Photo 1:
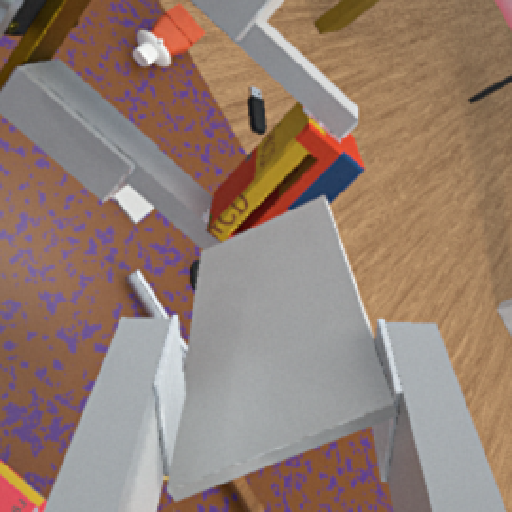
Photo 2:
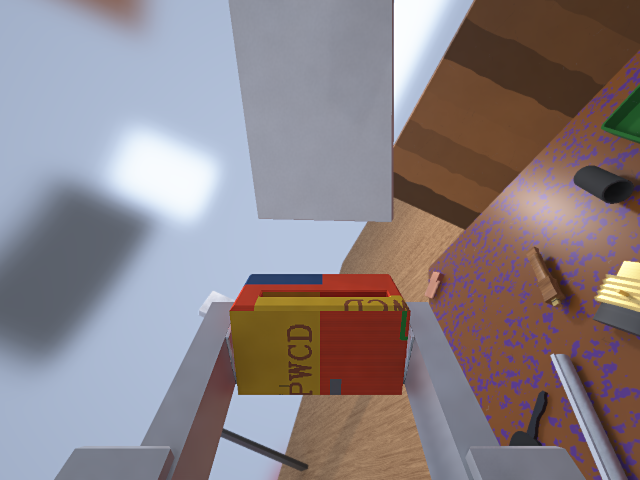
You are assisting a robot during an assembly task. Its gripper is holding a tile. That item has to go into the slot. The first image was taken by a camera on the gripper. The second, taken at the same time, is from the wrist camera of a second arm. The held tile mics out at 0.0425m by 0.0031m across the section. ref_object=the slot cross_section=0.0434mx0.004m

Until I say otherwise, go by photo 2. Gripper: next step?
Swing the tile's rear end 4 degrees right, pivoting on its tip. Twist it 23 degrees counterclockwise, as seen from its rear end. Move the tile 1 mm right and 4 mm away from the camera. Then push it straight in.
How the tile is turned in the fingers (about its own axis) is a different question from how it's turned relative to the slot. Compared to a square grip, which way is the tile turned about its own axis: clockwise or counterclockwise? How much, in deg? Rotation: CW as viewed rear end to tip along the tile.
Counterclockwise, 27 degrees
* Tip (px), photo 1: (263, 227)
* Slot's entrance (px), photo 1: (271, 199)
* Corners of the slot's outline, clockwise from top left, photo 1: (308, 153), (317, 160), (237, 241), (229, 235)
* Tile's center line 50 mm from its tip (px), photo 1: (271, 329)
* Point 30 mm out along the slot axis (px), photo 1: (271, 243)
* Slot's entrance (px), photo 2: (324, 293)
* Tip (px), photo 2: (320, 219)
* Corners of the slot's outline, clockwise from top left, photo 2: (262, 290), (386, 290), (389, 296), (260, 296)
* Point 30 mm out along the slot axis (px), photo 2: (325, 206)
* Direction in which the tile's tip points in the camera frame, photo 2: [0.07, 0.95, 0.29]
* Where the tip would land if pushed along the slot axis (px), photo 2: (320, 299)
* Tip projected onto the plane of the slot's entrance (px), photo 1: (265, 189)
